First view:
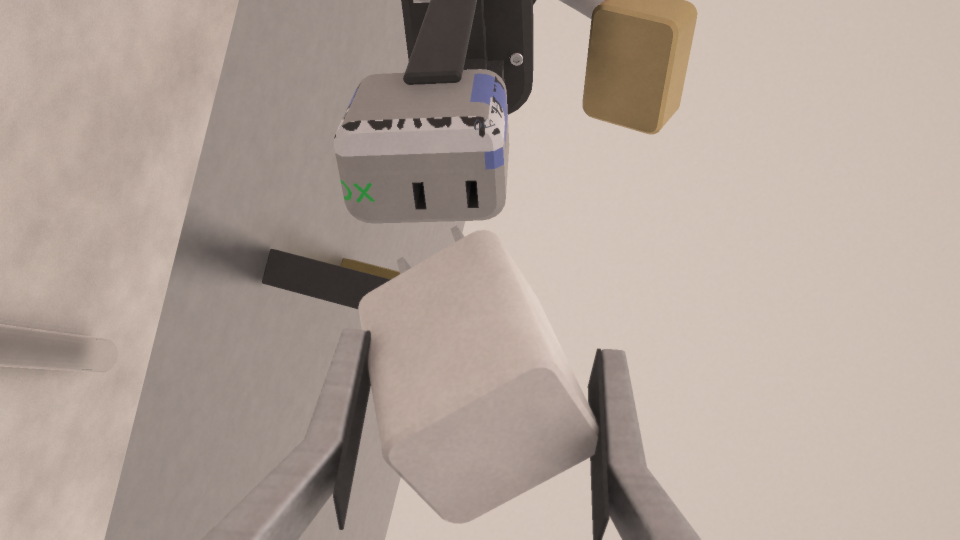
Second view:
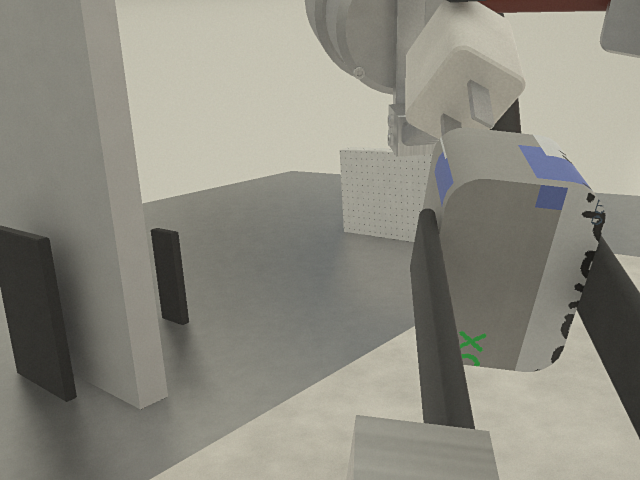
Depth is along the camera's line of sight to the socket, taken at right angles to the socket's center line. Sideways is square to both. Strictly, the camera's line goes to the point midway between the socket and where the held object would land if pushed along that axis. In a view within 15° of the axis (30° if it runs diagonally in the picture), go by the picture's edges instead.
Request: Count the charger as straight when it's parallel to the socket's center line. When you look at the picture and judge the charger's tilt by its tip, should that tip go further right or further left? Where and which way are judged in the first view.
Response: The tip should go further right.

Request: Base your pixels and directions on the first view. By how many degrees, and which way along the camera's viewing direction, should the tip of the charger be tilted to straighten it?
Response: 4° toward the camera

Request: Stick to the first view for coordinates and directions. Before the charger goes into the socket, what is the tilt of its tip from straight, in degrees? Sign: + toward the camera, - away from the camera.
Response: -4°

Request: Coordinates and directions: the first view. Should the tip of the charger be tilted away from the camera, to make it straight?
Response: No

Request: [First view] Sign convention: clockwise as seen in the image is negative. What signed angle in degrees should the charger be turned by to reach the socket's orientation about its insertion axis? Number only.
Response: -24

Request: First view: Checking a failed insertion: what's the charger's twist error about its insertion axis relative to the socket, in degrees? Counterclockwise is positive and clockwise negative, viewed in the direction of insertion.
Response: 24°

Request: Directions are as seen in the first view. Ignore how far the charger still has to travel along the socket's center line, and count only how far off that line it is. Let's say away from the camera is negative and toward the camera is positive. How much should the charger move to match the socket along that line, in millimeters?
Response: -4.5 mm

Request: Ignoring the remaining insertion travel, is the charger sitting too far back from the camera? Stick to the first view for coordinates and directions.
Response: No.

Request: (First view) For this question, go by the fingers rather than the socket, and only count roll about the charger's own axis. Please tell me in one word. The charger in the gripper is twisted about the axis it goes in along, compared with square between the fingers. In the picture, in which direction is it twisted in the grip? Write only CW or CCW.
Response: CCW
